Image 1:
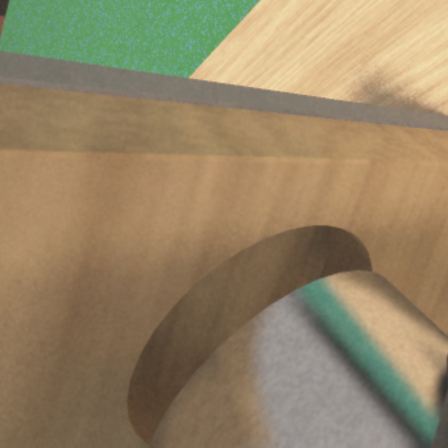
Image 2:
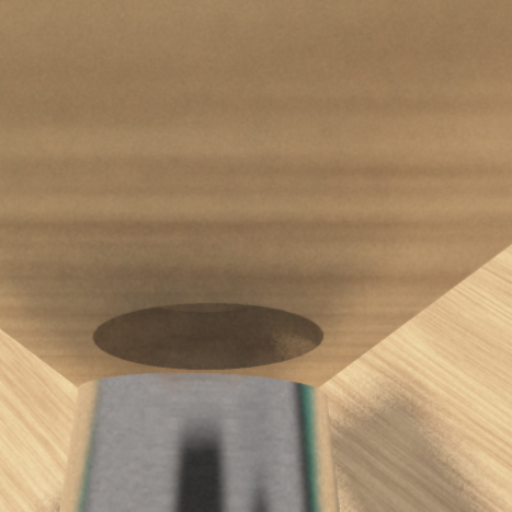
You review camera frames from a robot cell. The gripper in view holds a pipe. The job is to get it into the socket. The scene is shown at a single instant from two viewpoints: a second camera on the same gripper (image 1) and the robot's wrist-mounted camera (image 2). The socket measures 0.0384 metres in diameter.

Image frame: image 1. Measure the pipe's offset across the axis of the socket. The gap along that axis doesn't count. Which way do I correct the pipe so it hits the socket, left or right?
right
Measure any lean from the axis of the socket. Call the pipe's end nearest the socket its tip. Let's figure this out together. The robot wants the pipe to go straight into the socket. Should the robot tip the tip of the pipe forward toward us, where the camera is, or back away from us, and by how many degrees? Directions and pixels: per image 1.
Back away from us, 2 degrees.
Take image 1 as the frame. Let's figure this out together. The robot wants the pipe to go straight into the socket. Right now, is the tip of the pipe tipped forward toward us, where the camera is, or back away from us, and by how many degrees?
Forward toward us, 2 degrees.
